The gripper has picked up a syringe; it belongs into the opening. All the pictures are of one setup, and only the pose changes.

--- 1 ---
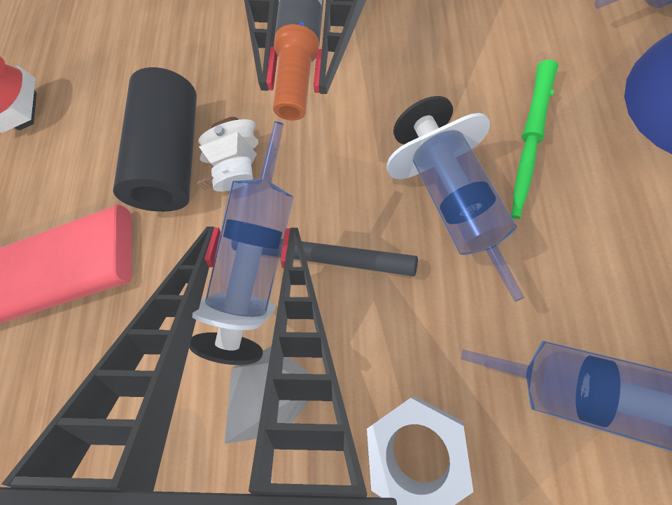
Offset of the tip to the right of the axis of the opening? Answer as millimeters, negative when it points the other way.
-3.2
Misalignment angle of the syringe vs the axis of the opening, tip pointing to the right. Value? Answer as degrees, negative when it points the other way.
7
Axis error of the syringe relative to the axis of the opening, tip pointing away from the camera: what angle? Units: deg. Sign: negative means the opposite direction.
-17
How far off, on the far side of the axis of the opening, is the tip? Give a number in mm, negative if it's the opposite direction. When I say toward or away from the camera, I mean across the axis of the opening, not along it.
1.7
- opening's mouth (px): (289, 112)
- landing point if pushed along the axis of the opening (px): (280, 113)
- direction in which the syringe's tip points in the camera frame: [0.24, -0.97, -0.06]
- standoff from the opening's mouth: 3.8 mm

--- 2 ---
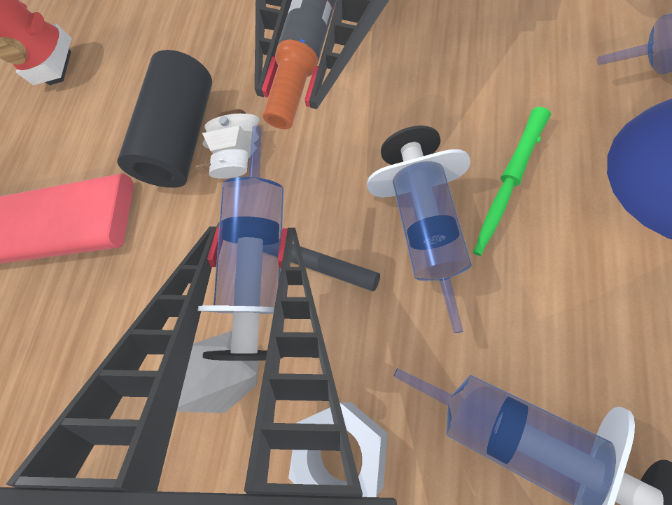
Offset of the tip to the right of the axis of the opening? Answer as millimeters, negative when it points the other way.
-6.5
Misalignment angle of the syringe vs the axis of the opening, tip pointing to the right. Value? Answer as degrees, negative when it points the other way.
-13
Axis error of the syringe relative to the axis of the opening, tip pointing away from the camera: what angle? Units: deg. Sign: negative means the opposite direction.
4
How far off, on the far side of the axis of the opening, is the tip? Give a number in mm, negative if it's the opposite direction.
3.1
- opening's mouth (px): (277, 121)
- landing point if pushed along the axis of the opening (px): (259, 118)
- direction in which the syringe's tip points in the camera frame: [0.02, -0.98, 0.19]
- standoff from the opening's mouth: 3.8 mm
